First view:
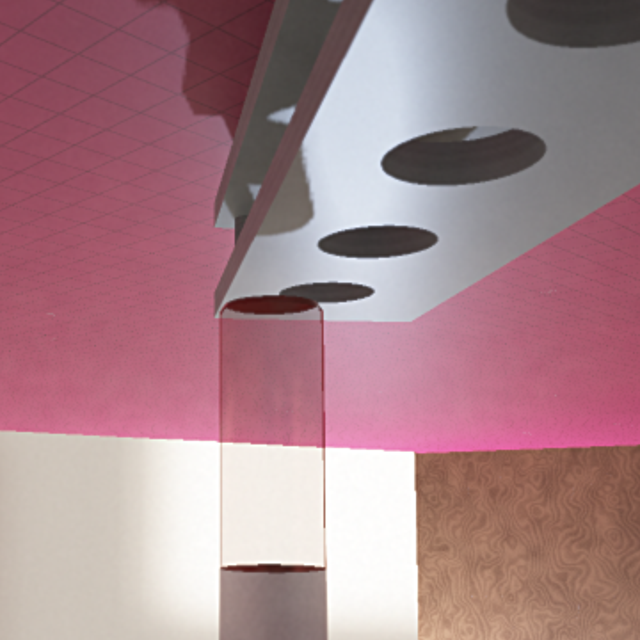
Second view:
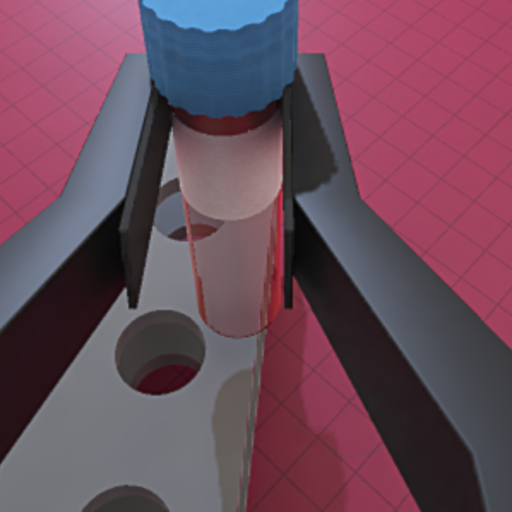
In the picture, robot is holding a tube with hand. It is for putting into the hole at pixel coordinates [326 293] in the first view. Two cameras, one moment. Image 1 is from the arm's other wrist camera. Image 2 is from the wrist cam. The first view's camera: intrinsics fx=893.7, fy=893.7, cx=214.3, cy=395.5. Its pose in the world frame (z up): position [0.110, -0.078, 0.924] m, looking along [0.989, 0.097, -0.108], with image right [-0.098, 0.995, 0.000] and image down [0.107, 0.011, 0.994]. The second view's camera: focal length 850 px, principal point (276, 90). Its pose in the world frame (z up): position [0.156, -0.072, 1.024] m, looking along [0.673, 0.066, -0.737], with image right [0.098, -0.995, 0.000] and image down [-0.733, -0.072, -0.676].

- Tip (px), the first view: (271, 305)
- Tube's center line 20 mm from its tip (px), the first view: (272, 460)
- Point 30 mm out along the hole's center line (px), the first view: (329, 486)
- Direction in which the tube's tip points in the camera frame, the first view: [0.00, -0.99, 0.11]
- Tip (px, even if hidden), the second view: (239, 302)
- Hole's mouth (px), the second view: (189, 207)
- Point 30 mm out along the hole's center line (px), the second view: (175, 99)
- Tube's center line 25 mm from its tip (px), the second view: (233, 214)
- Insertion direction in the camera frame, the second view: [0.00, 0.68, 0.74]
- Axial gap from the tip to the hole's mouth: 6.8 mm
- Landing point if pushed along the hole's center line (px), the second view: (240, 322)
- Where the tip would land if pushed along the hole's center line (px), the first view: (270, 253)
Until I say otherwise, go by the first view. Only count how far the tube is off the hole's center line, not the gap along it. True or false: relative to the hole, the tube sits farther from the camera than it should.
False
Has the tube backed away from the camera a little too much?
No
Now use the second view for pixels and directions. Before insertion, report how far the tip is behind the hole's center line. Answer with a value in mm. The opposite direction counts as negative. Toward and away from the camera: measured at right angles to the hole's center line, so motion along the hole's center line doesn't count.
-24.4
